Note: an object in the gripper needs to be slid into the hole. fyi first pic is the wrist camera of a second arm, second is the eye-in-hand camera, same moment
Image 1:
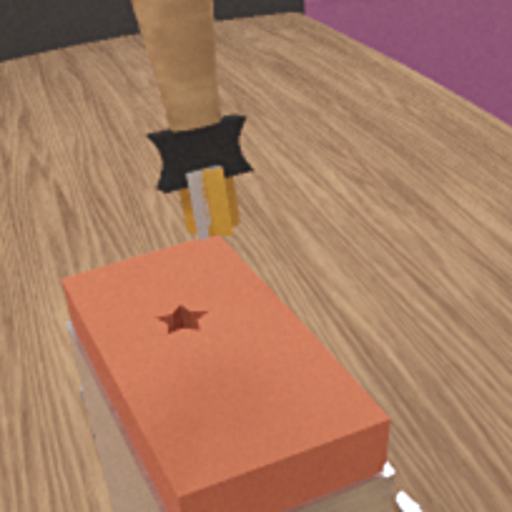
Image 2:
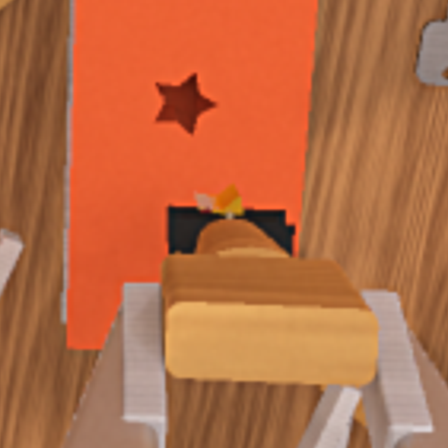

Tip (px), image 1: (214, 231)

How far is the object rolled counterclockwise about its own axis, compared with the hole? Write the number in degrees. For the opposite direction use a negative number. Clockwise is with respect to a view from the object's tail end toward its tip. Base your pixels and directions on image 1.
0
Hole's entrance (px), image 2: (183, 104)
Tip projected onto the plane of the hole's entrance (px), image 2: (211, 161)
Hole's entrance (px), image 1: (182, 319)

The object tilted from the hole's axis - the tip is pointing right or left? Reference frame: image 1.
Right

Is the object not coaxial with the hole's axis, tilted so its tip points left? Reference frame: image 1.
No
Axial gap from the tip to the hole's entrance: 28.6 mm
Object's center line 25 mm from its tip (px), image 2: (232, 242)

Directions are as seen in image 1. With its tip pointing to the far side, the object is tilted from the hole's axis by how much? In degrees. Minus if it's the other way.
-10

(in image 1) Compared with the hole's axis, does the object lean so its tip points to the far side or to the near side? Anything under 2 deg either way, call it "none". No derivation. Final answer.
Near side
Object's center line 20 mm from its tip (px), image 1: (199, 143)
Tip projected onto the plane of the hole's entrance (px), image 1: (224, 336)

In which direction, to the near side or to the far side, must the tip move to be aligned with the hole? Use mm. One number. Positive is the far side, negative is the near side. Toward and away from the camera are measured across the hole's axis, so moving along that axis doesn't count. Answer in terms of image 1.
9.4
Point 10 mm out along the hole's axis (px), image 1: (177, 285)
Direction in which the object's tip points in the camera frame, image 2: [0.04, -0.10, 0.99]

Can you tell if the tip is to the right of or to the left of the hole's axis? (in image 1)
Right
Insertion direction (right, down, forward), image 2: [0.04, -0.28, 0.96]
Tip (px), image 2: (221, 213)
